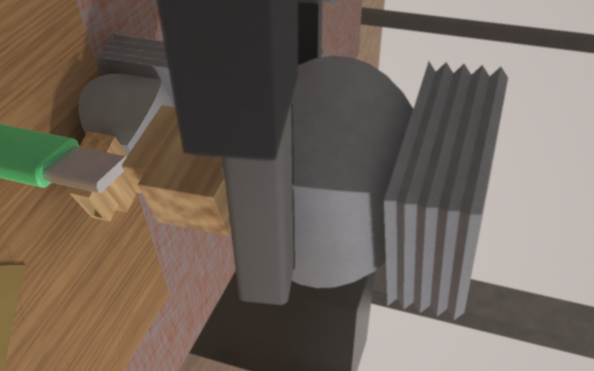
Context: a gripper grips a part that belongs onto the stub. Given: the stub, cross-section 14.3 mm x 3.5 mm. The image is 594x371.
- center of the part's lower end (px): (148, 148)
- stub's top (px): (113, 174)
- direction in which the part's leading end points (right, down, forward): [-0.93, -0.18, 0.31]
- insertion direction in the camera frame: [-0.94, -0.21, 0.25]
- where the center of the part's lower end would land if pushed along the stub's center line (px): (92, 137)
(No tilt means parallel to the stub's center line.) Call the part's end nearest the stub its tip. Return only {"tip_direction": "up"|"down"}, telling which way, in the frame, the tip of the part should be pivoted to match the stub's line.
{"tip_direction": "up"}
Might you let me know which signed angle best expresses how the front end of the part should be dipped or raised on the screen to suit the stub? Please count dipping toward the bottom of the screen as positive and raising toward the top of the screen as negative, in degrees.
-2°
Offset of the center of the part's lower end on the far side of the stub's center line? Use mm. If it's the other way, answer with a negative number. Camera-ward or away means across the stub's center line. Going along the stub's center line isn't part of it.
-11
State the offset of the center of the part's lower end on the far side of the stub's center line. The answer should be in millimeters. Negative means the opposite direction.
-11
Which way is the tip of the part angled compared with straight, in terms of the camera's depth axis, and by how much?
Away from the camera, 3°
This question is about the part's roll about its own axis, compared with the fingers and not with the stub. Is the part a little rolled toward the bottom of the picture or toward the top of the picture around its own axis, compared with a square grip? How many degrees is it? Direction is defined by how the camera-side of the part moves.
10° down
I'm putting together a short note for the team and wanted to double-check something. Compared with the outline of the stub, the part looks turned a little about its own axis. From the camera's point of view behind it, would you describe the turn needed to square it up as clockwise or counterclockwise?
Clockwise
